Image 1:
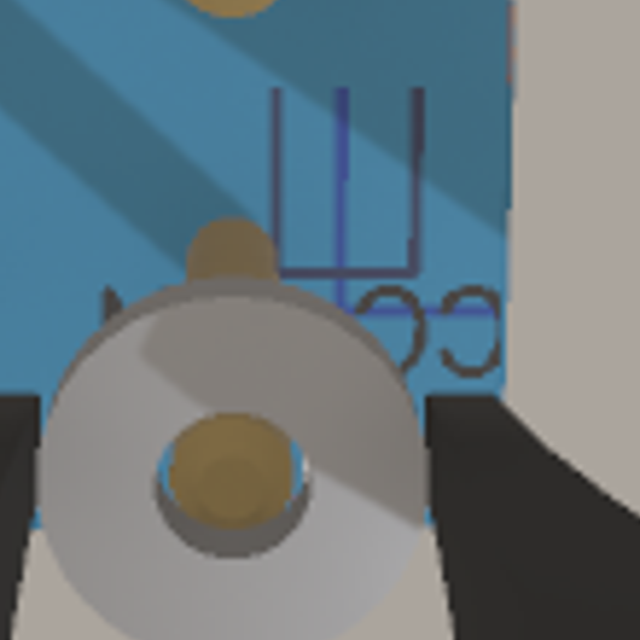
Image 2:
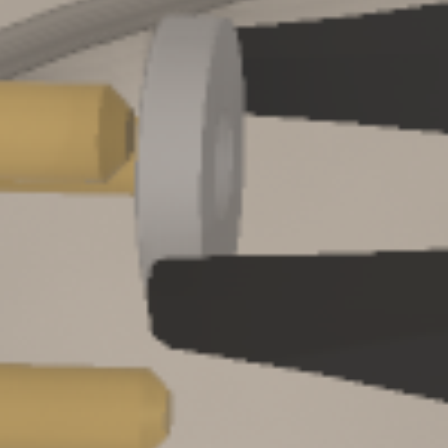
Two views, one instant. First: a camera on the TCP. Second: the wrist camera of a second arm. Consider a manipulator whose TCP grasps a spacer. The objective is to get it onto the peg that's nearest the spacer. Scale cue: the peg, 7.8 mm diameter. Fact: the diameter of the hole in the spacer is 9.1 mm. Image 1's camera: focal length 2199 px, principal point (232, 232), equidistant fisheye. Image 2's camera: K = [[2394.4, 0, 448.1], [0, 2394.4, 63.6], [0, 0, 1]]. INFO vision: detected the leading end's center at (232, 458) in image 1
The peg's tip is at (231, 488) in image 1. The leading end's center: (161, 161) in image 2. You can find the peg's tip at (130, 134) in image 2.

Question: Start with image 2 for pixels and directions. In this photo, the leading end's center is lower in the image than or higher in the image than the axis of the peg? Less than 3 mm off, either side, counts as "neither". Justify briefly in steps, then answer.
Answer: Leading end at (161, 161), peg at (130, 134)
Gap along the axis ≈ 2.2 mm
Pushed straight on, it lands at (133, 160)
Its miss has a component of 26.0 px down in the image
Scale that way ≈ 12.79 px/mm
Offset = 26.0 / 12.79 = 2.0 mm
Answer: neither
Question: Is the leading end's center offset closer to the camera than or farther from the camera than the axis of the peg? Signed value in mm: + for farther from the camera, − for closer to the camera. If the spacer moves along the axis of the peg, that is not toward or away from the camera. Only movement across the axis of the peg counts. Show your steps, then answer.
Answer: Image 2: leading end at (161, 161), peg at (130, 134)
Image 1: leading end at (232, 458), peg at (231, 488)
Let g be the gap along the axis, d the offset away from image 2's camera, and s the offset downward in image 2
s ≈ 2.0 mm
In image 2 it looks 2.5 mm out along the axis: 0.98 g + 0.19 d = 2.5
In image 1 it looks 0.1 mm across the axis (right is positive): -0.74 d + 0.68 s = 0.1
Solving: g = 2.2 mm, d = 1.7 mm
Answer: 1.7
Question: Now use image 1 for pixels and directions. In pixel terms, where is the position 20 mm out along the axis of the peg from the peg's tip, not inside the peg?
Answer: (231, 617)
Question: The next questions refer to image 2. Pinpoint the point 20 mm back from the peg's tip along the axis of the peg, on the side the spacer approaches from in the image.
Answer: (386, 141)
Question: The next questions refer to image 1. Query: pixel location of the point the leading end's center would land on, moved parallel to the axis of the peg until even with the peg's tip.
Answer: (232, 446)
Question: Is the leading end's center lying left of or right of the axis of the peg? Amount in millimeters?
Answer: right, 0.1 mm
